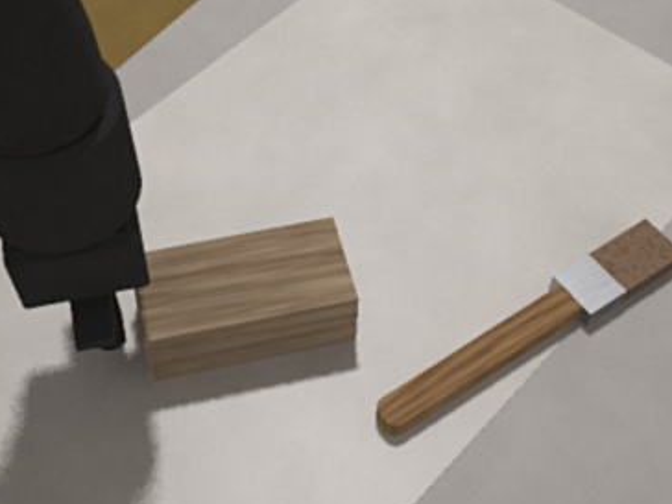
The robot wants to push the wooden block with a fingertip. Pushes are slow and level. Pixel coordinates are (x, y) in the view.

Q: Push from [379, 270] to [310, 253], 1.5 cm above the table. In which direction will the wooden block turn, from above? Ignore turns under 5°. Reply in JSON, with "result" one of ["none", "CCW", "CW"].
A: {"result": "CCW"}
